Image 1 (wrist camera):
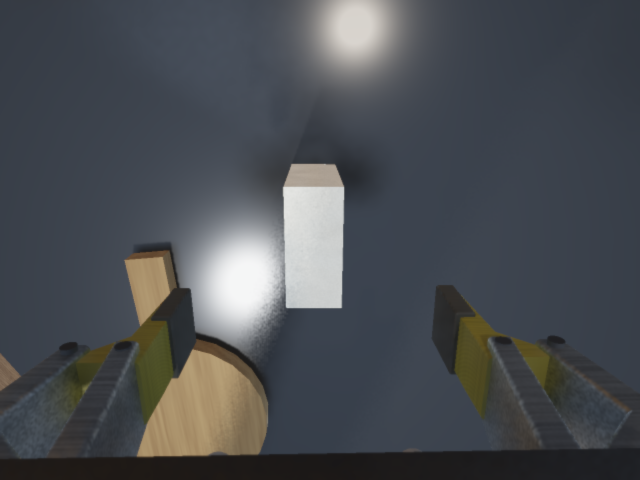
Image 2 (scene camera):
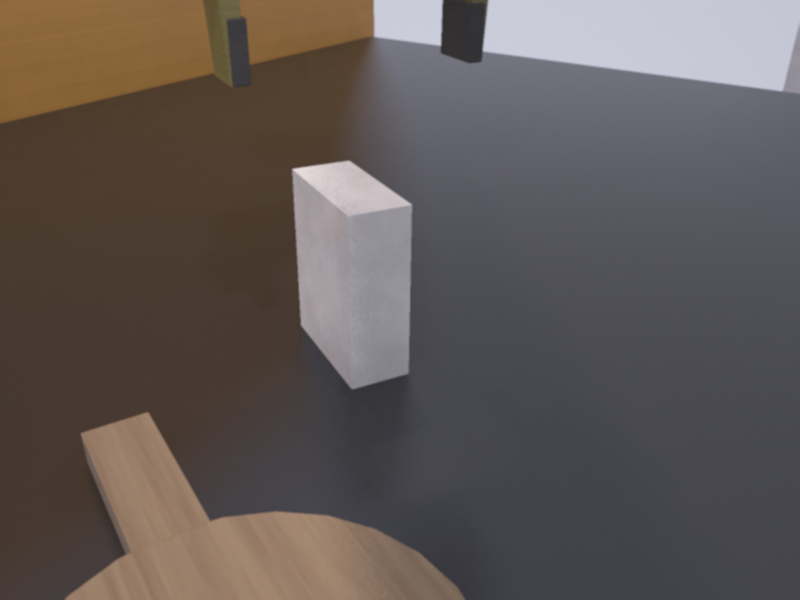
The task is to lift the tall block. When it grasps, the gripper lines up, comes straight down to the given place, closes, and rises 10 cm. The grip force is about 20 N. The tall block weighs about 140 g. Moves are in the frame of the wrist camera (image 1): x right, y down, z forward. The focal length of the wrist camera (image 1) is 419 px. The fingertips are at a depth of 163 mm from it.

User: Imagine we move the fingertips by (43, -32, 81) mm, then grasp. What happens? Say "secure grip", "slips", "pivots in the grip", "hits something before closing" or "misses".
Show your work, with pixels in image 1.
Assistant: Open fingertips: (309, 235) and (469, 234)
Their height above the table: 51 mm
Way in: a finger hits the tall block at (306, 232).
Answer: hits something before closing

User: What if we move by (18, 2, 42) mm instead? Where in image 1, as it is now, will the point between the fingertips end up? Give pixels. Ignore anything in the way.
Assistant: (353, 302)

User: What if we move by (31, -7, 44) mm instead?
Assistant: (377, 283)

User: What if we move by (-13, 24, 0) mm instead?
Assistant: (279, 377)

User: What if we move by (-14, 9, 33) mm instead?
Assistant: (286, 320)
